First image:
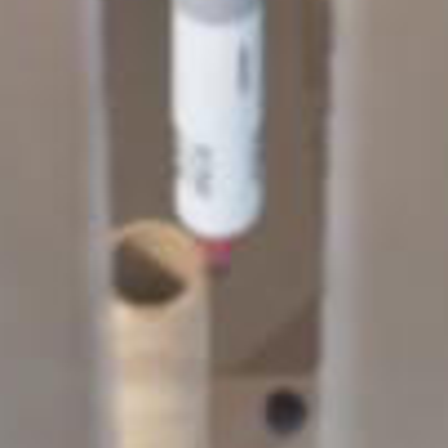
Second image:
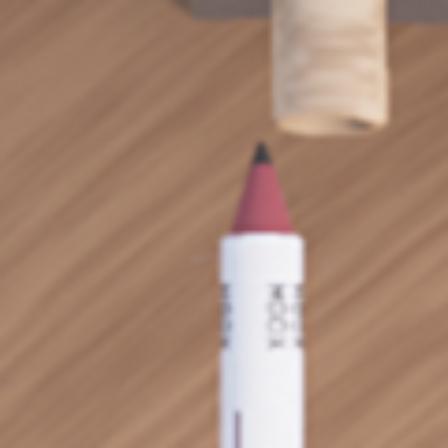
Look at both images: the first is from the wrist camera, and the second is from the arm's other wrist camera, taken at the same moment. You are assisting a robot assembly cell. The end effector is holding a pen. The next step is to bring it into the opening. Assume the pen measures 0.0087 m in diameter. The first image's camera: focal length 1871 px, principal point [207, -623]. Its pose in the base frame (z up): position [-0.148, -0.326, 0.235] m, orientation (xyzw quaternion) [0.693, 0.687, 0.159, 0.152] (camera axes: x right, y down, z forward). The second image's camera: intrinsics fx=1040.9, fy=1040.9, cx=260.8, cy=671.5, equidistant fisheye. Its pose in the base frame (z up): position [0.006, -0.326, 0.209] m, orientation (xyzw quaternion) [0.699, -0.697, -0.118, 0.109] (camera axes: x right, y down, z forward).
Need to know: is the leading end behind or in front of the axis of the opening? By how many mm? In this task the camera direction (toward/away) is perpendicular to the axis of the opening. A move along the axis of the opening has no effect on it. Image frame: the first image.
3.6 mm in front
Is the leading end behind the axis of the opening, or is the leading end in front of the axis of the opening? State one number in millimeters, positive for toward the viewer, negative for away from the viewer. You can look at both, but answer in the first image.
3.6
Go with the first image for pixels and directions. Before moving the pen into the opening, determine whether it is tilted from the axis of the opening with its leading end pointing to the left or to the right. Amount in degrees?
0 deg
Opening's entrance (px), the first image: [149, 267]
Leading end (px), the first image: [218, 274]
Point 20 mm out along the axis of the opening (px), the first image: [146, 135]
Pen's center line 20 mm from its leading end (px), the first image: [217, 140]
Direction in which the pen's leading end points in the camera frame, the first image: [0.01, 0.90, 0.43]
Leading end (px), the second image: [261, 142]
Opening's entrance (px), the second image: [329, 125]
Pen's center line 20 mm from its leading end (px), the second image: [261, 316]
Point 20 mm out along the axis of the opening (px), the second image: [328, 293]
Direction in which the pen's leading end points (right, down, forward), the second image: [0.00, -0.95, -0.32]
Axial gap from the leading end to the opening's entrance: 2.9 mm
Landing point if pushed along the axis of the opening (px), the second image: [261, 118]
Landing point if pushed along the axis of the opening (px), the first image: [218, 293]
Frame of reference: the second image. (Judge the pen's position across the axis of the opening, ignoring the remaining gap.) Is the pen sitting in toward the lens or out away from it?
in
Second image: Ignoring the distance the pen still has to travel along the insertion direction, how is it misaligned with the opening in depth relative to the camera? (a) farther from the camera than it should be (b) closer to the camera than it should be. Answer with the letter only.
b
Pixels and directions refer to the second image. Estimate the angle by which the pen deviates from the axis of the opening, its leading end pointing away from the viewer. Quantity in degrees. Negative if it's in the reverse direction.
0
